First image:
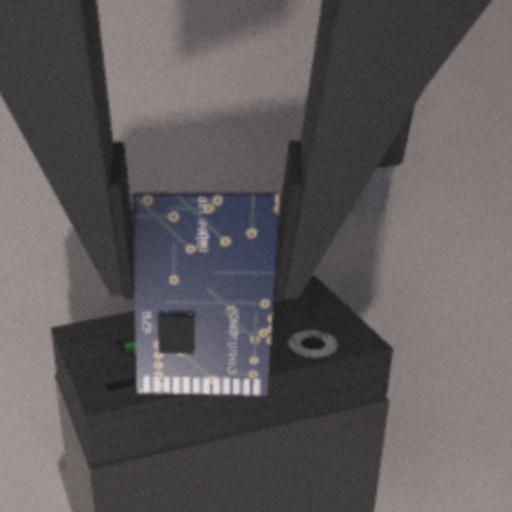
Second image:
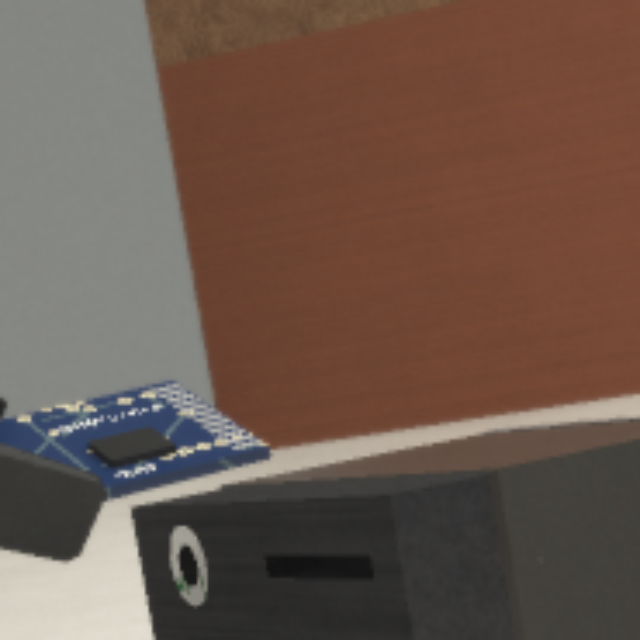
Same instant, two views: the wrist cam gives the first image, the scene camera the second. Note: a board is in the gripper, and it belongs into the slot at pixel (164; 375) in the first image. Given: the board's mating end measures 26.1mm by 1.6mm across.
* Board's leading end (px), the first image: (201, 392)
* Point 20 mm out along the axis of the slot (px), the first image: (161, 299)
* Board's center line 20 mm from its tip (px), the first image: (203, 304)
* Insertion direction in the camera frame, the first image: [0.07, 0.85, 0.52]
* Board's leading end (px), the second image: (221, 417)
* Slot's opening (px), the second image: (317, 566)
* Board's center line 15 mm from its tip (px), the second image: (108, 445)
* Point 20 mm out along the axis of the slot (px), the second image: (172, 599)
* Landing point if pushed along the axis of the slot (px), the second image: (283, 406)
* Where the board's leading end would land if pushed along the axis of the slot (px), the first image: (202, 425)

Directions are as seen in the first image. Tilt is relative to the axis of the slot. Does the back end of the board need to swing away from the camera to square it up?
No

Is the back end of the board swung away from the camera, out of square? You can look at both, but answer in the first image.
Yes

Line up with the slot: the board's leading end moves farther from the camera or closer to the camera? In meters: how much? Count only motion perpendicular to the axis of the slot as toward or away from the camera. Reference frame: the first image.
0.0186 m farther

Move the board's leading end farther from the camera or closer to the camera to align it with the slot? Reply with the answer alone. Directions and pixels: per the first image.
Farther

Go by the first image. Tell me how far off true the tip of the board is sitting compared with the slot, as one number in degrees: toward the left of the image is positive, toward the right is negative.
1.7°

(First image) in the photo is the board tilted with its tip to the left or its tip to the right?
left

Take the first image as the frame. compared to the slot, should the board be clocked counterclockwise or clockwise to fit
counterclockwise

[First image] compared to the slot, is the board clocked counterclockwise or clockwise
clockwise

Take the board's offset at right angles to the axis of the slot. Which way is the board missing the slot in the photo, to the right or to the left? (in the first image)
It's missing it to the right.

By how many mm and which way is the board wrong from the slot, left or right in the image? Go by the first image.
7.9 mm right
